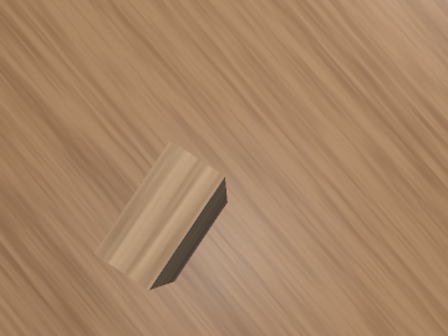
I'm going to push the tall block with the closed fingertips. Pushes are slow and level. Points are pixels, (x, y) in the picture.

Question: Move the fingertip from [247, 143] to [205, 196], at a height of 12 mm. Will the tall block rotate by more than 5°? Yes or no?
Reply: No
